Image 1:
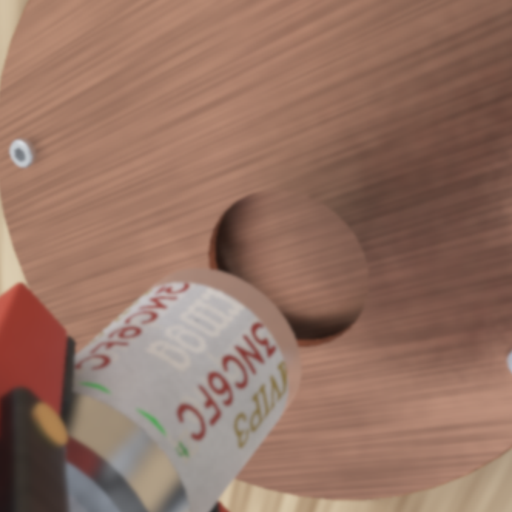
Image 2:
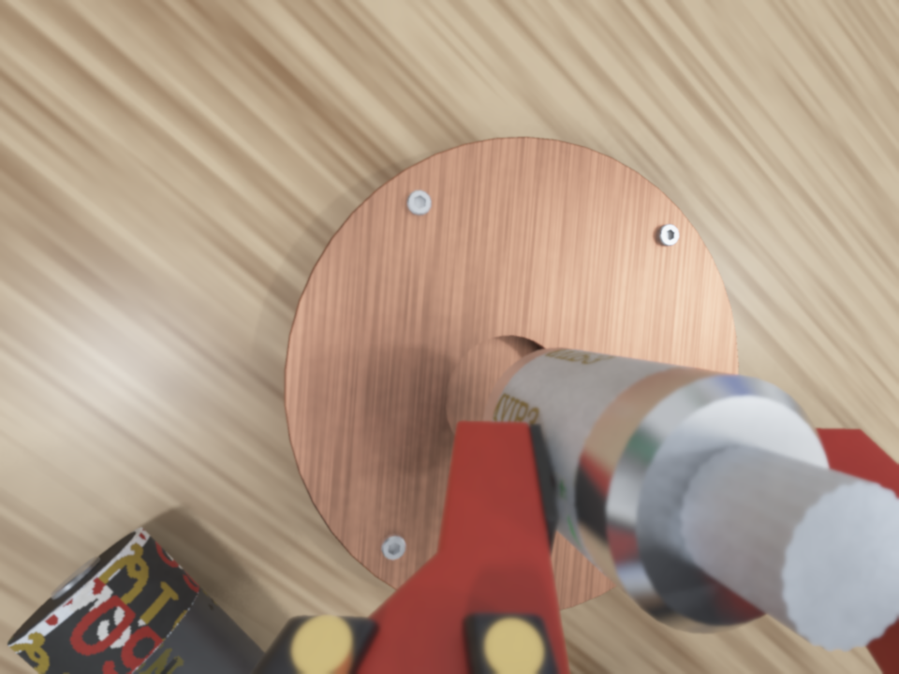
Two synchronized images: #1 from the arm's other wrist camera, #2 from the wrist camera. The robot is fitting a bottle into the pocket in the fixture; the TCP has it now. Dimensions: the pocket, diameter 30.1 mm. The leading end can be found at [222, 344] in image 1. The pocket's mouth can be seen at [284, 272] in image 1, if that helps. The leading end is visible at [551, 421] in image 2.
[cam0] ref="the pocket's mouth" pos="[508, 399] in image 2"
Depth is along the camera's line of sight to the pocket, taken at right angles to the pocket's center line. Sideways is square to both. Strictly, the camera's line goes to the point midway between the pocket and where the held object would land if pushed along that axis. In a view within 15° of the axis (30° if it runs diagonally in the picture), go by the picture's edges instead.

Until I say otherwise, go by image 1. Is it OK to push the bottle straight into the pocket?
Yes. It's lined up and straight, so guide it straight in.
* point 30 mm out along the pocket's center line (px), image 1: [204, 359]
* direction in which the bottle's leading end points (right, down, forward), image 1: [0.54, -0.56, 0.63]
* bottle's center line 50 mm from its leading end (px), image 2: [775, 529]
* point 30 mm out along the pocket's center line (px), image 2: [567, 427]
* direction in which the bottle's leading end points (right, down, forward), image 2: [-0.24, -0.05, 0.97]
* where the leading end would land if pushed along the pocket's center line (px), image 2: [506, 399]
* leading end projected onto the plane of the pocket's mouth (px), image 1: [286, 275]
